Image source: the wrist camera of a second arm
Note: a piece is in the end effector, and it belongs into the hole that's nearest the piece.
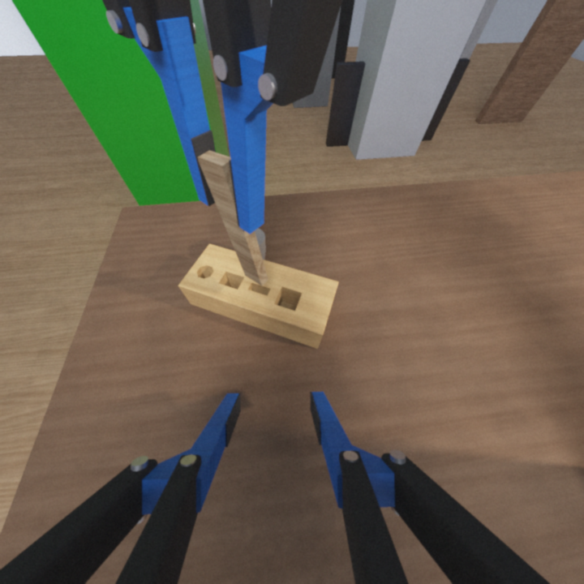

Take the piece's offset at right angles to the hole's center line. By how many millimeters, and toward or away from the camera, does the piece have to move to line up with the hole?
4.0 mm away from the camera.
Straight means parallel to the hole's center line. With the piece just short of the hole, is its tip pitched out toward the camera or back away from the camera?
Out toward the camera
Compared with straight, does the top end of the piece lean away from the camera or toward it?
away
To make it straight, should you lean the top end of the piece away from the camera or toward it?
toward
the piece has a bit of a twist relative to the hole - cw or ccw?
cw
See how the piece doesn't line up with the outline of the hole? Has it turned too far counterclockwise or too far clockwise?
clockwise
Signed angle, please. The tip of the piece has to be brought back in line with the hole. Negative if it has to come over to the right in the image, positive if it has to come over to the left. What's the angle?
6.0°
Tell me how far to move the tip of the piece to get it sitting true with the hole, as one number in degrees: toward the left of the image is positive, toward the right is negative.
6.0°
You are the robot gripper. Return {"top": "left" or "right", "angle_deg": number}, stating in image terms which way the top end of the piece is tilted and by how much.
{"top": "left", "angle_deg": 6.0}
